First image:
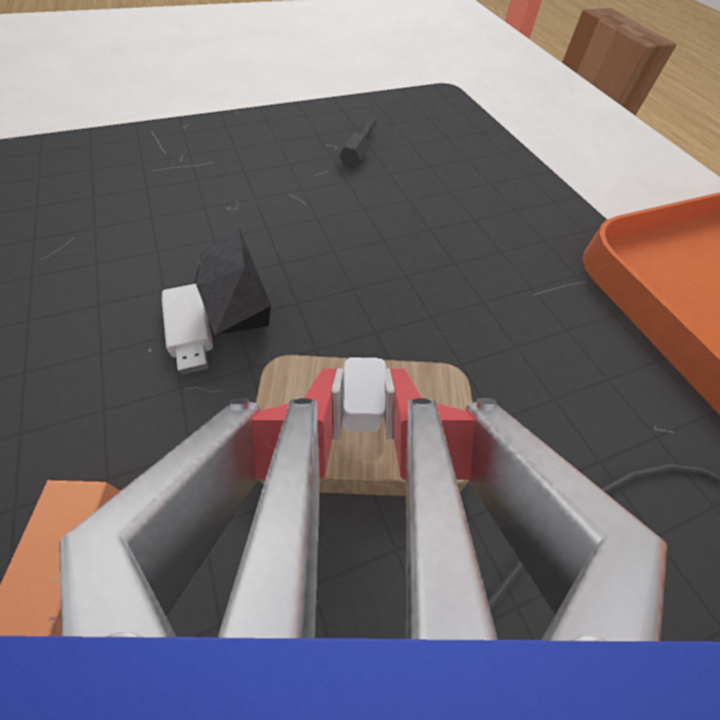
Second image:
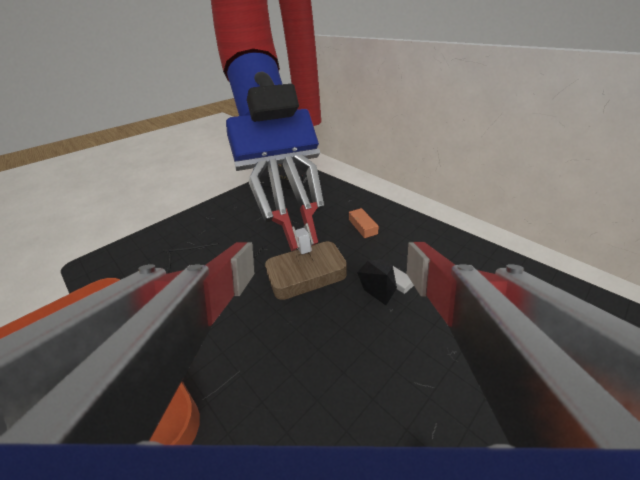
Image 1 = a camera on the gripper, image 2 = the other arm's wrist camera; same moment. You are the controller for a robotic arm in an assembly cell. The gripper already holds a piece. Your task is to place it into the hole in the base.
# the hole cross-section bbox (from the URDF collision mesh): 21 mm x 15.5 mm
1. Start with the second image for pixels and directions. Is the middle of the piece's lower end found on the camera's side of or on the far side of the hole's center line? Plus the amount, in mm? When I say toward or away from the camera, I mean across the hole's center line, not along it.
3 mm to the camera's side

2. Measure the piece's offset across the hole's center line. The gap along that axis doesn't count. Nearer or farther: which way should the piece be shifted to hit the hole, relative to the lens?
Farther

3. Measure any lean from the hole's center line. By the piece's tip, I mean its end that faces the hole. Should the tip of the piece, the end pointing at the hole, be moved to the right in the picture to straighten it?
No

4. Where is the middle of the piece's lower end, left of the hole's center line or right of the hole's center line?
Right

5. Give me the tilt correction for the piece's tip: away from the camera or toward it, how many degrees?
Away from the camera, 10°

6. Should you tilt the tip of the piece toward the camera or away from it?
away
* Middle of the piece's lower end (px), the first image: [361, 406]
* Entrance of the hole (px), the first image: [359, 432]
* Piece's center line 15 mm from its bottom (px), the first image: [363, 392]
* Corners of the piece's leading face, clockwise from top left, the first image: [344, 382], [379, 383], [379, 432], [343, 431]
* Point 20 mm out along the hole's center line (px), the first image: [362, 408]
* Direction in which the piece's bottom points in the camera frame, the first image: [-0.04, 0.41, 0.91]
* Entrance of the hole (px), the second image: [304, 257]
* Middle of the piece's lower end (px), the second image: [304, 249]
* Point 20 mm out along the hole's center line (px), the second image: [303, 244]
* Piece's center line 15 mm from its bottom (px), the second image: [302, 237]
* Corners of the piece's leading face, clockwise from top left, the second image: [296, 247], [307, 244], [312, 251], [301, 254]
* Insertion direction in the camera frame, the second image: [0.05, 0.78, 0.62]
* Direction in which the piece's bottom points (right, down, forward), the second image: [0.11, 0.87, 0.49]
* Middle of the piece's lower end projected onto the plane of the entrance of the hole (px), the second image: [305, 259]
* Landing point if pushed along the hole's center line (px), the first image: [359, 425]
